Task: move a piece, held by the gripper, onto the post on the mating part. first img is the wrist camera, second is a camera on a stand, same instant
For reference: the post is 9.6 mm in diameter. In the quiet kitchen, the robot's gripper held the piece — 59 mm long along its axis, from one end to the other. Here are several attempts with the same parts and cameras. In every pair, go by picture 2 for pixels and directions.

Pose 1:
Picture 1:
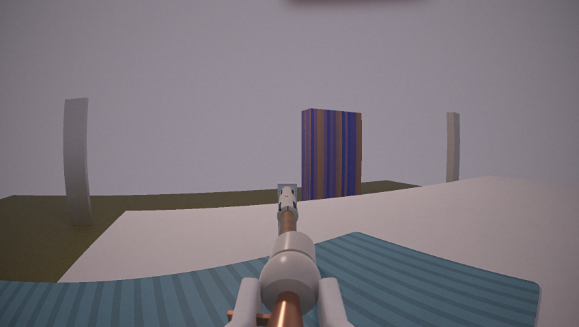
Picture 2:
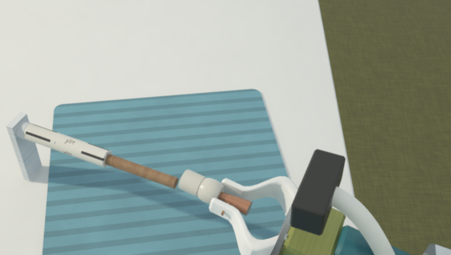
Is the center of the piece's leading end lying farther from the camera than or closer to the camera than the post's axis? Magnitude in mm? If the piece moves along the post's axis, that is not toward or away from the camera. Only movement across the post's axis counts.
Closer, 4 mm

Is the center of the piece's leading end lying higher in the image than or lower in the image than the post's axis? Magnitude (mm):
Higher, 5 mm

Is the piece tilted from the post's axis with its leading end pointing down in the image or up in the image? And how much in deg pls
Up, 5°

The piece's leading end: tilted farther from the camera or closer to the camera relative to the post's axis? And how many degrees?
0°

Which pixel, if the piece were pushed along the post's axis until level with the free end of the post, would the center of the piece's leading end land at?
(177, 176)

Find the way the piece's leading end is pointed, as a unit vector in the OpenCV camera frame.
[-0.89, -0.37, 0.26]

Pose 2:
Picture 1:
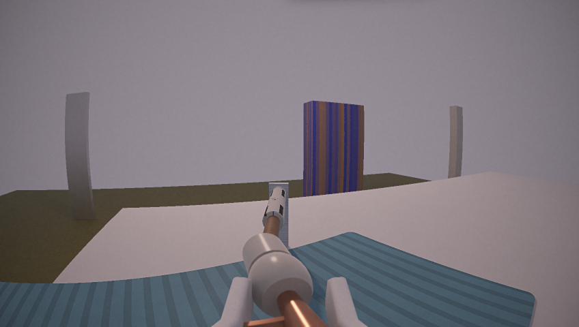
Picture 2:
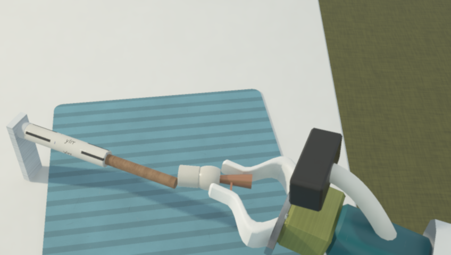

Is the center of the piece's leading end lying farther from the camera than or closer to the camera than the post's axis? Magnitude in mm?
Closer, 8 mm

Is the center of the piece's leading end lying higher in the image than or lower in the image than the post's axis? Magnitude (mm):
Higher, 7 mm

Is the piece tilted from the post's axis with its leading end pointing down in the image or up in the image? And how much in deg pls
Down, 14°

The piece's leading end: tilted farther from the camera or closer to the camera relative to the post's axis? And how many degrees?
Closer, 11°

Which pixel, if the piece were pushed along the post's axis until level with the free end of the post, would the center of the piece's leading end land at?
(176, 174)

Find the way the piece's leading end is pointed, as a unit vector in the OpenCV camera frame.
[-1.00, -0.08, 0.03]

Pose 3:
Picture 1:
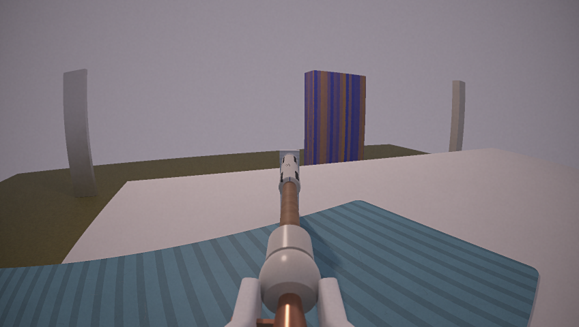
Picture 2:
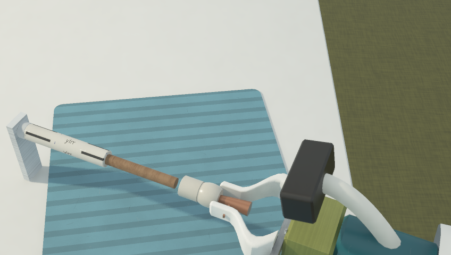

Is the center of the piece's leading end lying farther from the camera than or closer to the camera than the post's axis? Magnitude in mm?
0 mm

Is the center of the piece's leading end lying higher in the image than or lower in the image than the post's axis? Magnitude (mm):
0 mm

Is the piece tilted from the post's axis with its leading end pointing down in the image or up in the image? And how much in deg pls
0°

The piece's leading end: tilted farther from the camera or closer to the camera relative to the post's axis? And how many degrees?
0°

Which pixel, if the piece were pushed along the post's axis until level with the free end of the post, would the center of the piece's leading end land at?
(176, 183)

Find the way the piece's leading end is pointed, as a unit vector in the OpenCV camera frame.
[-0.92, -0.29, 0.25]
